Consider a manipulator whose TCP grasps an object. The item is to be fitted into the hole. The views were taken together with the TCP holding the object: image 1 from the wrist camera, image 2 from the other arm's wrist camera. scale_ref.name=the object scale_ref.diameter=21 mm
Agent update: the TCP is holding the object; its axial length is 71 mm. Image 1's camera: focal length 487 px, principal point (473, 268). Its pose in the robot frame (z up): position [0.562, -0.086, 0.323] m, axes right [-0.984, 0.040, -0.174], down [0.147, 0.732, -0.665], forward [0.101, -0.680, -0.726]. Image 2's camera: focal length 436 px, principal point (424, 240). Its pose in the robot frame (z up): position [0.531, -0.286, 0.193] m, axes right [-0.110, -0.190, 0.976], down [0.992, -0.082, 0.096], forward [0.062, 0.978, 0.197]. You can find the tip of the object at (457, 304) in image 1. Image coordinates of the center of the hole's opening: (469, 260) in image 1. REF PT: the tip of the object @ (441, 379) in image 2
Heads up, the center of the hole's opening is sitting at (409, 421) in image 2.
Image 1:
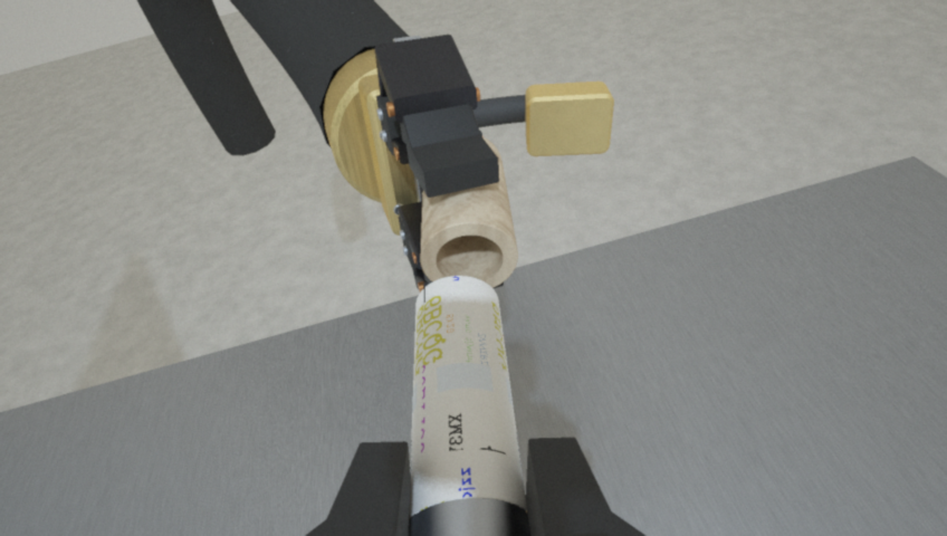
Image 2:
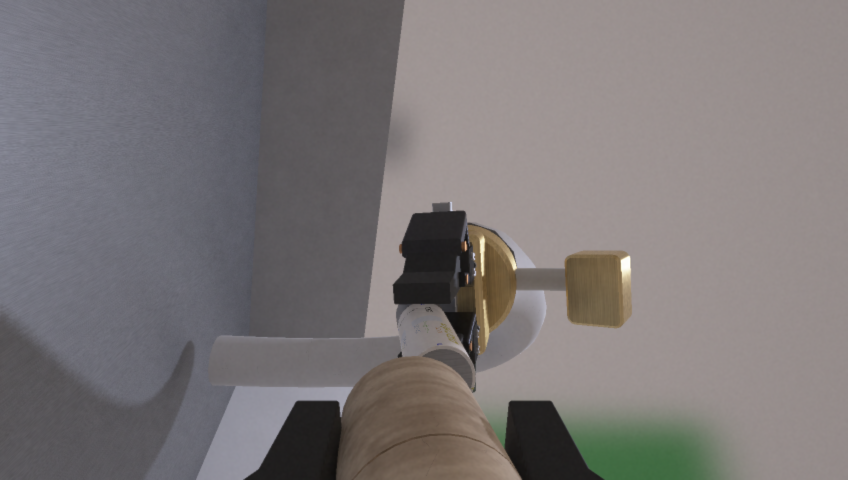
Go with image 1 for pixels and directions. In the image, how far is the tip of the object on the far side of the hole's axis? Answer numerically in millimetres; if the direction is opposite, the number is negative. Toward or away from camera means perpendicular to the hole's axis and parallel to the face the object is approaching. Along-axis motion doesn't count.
-12.9
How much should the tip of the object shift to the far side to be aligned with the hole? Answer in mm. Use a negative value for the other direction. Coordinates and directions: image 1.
+12.9
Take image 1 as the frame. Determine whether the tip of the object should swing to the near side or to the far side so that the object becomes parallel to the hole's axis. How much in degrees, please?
Near side, 2°
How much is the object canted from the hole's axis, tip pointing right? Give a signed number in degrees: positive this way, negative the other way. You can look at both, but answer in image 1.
-1
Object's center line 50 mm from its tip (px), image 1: (467, 508)
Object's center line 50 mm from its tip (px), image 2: (423, 327)
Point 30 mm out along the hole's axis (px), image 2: (398, 369)
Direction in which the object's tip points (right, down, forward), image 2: [0.11, 0.11, -0.99]
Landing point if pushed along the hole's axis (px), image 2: (465, 432)
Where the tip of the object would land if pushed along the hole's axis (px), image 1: (454, 230)
